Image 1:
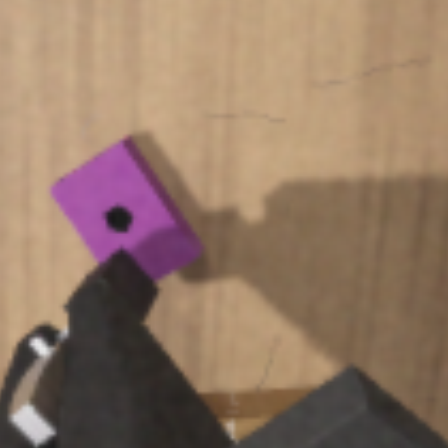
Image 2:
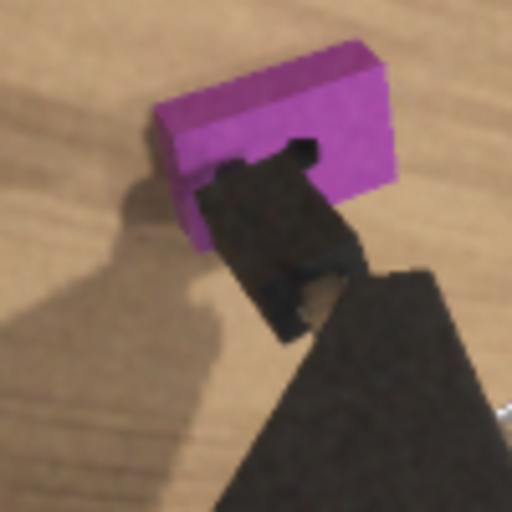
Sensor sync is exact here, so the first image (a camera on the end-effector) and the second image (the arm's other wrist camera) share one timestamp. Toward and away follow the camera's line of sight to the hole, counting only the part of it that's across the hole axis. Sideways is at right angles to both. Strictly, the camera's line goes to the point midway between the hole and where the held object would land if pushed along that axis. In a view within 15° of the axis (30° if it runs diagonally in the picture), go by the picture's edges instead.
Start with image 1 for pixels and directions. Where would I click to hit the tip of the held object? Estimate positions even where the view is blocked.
(130, 271)
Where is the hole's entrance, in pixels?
(118, 219)
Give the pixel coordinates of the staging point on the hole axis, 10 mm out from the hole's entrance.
(106, 235)
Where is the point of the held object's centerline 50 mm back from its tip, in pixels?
(57, 386)
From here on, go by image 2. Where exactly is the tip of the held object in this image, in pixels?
(228, 172)
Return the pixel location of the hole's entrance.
(299, 156)
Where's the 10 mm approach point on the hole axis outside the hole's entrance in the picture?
(340, 202)
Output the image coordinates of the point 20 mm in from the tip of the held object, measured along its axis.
(309, 278)
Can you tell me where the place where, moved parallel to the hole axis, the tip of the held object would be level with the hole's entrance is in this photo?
(220, 161)
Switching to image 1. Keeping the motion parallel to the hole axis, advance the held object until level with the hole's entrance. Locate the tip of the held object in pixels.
(133, 267)
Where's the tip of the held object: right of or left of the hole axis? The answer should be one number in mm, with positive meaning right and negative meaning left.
3.1
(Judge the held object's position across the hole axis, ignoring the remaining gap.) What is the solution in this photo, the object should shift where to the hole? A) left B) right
A
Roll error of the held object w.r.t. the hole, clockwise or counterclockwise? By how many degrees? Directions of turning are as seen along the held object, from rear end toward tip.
Can't tell exactly from this view: probably between 6° clockwise and 29° counterclockwise. I'd look again from closer, or from another side.
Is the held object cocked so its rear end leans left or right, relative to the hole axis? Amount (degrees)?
0°
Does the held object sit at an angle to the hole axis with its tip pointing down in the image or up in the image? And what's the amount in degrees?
0°
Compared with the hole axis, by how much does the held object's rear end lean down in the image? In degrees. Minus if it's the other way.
0
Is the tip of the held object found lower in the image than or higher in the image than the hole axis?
lower
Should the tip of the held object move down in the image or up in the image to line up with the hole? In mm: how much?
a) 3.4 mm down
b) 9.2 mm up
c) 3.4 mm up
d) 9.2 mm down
b
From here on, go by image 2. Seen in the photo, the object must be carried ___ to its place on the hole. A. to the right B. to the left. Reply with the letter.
A
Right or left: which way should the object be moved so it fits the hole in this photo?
right
